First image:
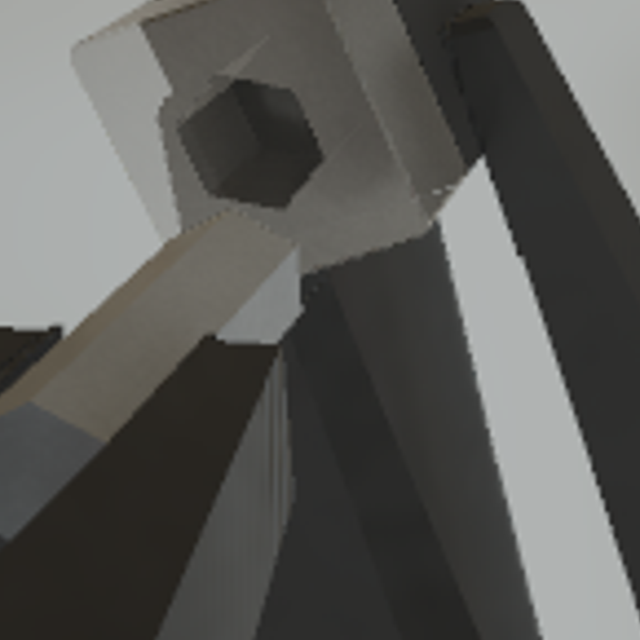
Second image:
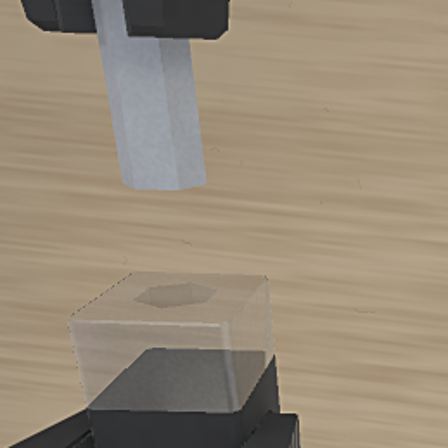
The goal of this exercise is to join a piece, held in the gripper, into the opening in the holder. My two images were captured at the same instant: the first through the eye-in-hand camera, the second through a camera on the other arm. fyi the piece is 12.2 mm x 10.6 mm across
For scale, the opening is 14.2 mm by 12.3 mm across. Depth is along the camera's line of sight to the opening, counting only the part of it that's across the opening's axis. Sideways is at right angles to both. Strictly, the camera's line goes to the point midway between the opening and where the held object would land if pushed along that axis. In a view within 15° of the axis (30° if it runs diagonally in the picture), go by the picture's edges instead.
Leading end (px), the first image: (237, 275)
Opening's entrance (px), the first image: (250, 143)
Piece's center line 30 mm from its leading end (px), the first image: (87, 434)
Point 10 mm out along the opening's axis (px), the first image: (211, 178)
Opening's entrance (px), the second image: (176, 295)
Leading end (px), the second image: (165, 183)
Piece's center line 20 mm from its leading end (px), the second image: (144, 40)
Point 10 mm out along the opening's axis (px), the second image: (168, 238)
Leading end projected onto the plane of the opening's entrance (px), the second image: (183, 307)
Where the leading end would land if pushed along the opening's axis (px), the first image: (312, 195)

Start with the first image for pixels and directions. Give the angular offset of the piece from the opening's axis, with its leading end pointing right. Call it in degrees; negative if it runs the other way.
0

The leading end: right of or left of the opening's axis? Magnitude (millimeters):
Right, 5.2 mm

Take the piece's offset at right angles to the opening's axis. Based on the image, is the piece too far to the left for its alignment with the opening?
No

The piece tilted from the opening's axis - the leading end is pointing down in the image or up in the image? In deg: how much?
0°

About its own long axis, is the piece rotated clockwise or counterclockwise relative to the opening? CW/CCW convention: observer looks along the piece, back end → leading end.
Clockwise

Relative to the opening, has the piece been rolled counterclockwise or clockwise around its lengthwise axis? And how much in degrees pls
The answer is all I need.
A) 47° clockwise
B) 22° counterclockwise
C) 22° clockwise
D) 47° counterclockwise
C

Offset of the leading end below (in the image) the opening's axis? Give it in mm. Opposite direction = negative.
5.2

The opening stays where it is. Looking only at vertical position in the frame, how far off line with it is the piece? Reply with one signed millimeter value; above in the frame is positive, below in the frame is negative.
-5.2 mm

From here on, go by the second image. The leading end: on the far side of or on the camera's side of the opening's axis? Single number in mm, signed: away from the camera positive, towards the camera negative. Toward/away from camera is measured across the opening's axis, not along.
-7.3

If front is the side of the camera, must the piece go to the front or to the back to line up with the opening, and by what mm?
To the back, 7.3 mm.
